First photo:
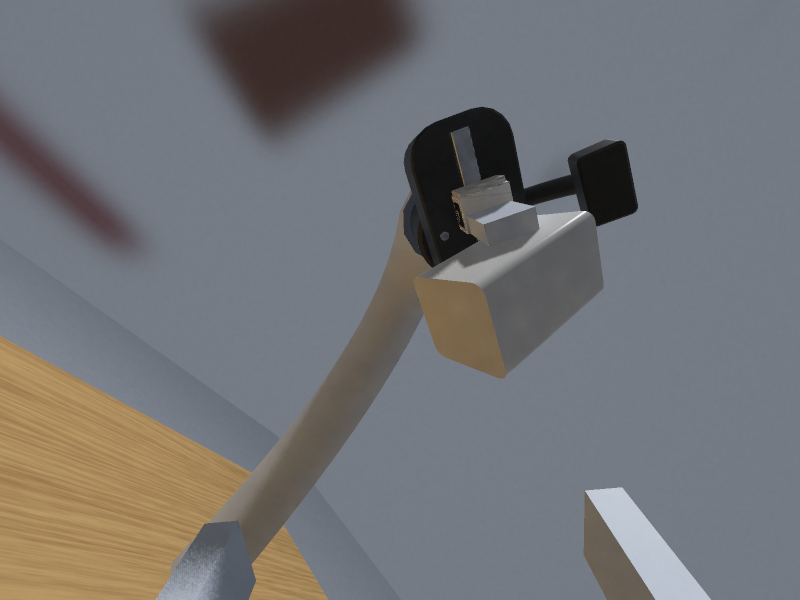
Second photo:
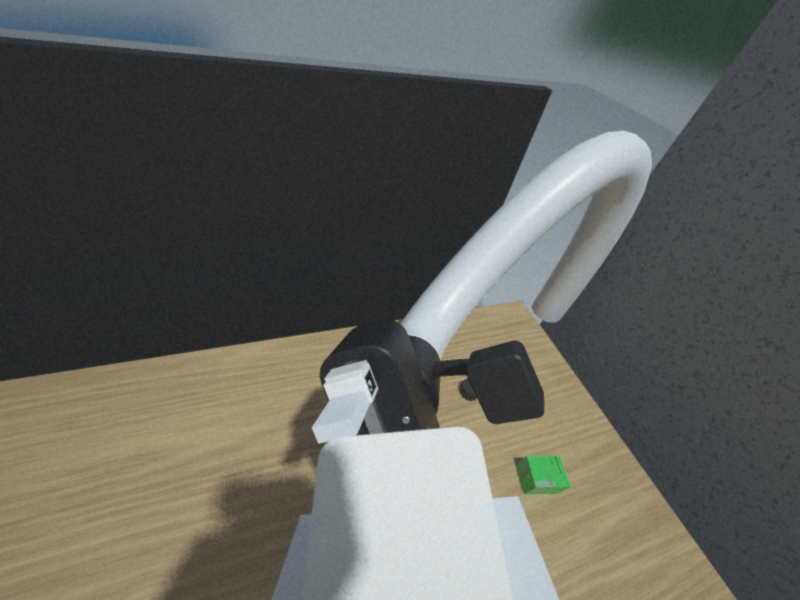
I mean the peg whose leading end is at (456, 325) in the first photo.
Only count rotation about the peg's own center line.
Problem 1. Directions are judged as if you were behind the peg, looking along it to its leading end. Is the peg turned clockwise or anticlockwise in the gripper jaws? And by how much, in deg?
0°
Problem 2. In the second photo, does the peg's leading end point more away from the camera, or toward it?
away
